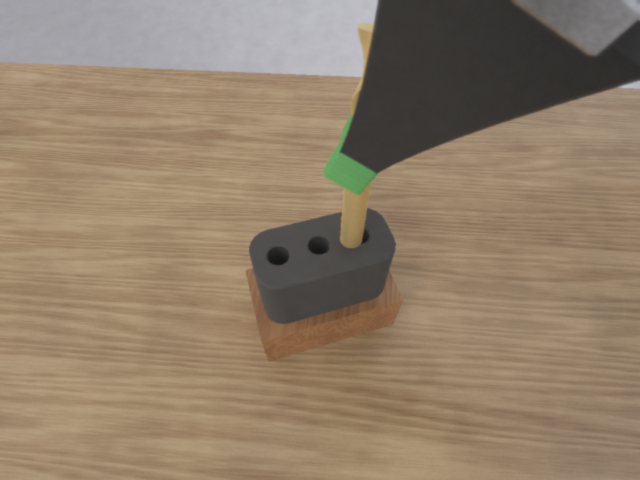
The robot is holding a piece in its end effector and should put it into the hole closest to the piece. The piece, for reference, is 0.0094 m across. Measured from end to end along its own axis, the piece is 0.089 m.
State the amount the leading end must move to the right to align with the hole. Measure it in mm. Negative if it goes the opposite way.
2.8

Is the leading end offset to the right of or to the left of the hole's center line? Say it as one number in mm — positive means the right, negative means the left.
-2.8

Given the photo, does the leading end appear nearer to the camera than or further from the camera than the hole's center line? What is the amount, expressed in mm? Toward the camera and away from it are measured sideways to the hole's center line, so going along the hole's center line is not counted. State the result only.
Nearer, 4.7 mm

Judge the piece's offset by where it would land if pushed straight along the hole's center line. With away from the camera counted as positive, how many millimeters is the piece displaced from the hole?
-4.7 mm

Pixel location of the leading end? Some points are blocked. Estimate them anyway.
(350, 240)

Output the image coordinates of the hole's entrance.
(358, 234)

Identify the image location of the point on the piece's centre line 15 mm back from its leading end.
(353, 218)

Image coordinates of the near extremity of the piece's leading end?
(349, 247)

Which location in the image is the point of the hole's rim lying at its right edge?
(369, 236)

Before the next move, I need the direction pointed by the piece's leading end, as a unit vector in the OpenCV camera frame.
[0.00, 0.57, 0.82]

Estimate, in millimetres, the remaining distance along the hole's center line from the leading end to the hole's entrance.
1.8 mm

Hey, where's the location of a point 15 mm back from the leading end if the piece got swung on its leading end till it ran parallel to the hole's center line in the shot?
(353, 218)

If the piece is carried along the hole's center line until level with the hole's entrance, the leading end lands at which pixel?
(350, 242)

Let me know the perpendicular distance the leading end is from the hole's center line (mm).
5.5 mm
